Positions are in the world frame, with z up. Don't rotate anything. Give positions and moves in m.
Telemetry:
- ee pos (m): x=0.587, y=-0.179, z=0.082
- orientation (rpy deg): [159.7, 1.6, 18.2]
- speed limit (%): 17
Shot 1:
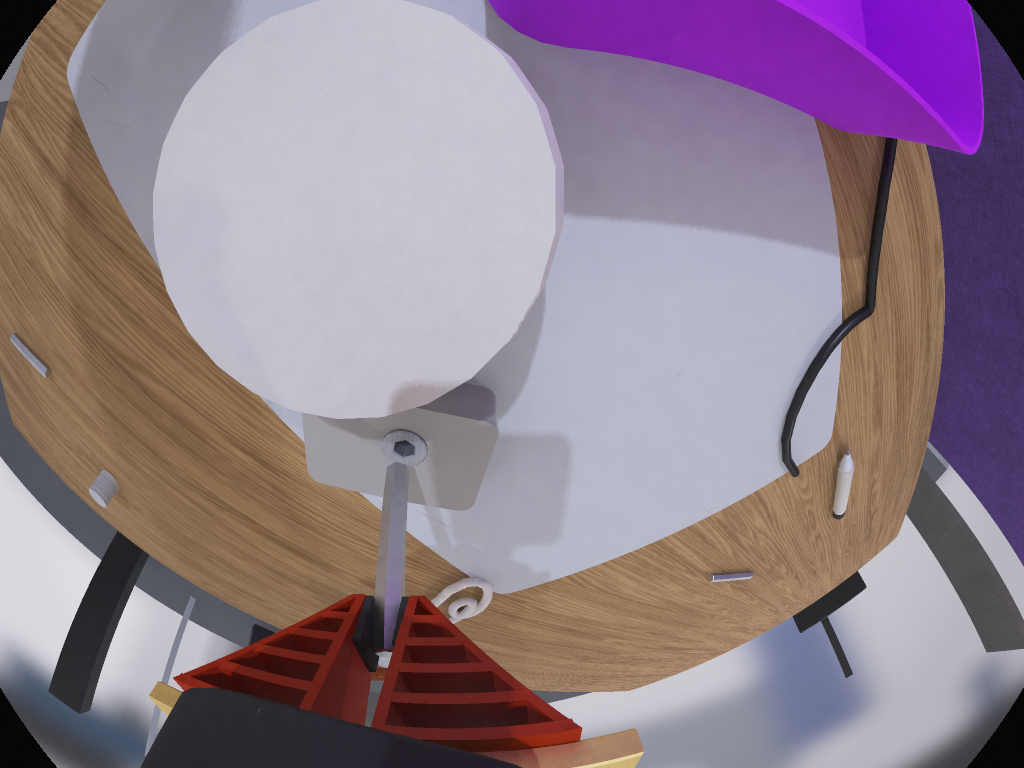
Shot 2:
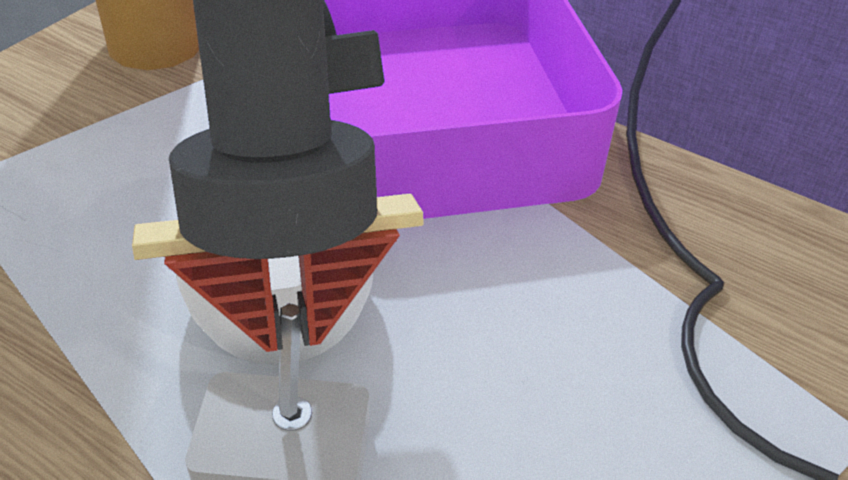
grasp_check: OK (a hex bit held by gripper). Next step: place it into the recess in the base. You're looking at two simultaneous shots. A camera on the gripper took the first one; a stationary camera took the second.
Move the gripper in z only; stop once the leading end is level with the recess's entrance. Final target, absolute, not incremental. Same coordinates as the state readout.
x=0.587, y=-0.179, z=0.075
